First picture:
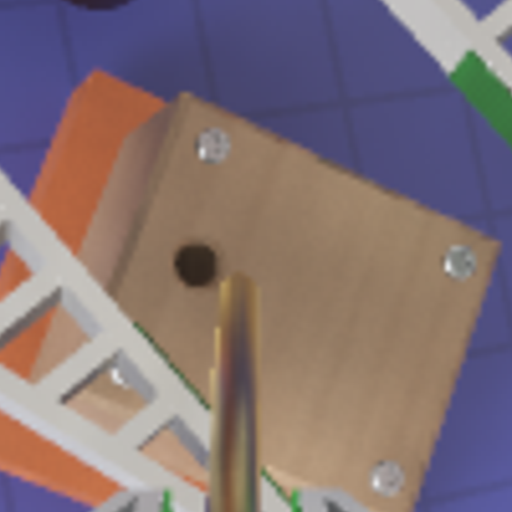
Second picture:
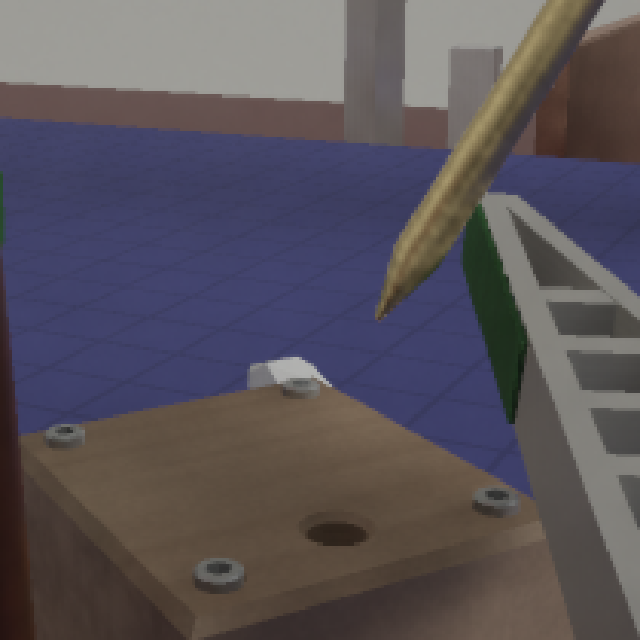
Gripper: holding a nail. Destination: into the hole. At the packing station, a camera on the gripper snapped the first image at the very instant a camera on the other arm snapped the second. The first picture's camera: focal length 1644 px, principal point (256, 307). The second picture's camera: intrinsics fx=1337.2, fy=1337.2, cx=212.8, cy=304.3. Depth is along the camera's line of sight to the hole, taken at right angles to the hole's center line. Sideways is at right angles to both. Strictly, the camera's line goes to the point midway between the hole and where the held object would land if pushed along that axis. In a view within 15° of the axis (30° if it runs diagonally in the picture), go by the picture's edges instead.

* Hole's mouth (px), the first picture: (198, 263)
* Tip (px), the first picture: (239, 272)
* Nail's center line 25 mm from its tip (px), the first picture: (236, 363)
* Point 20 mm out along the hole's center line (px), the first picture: (254, 239)
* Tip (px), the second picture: (377, 319)
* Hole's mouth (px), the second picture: (336, 527)
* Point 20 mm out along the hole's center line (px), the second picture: (338, 319)
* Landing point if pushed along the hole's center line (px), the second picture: (374, 518)
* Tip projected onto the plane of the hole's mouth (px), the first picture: (186, 293)

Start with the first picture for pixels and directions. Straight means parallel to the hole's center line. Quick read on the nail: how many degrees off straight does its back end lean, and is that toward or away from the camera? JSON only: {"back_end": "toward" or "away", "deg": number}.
{"back_end": "toward", "deg": 29}

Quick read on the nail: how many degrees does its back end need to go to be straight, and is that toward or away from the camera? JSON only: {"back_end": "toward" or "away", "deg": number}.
{"back_end": "away", "deg": 29}

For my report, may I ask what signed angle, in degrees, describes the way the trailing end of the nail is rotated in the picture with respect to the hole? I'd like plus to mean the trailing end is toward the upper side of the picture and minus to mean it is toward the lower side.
-18°

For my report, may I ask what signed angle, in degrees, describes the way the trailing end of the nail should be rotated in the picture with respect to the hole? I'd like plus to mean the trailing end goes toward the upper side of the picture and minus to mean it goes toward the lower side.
+18°

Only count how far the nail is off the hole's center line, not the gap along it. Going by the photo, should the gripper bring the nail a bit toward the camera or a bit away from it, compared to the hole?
A bit away from the camera, 3 mm.

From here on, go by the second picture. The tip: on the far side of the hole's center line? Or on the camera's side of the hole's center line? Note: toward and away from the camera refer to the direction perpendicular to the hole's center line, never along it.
Far side

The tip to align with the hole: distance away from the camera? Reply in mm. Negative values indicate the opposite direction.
-2
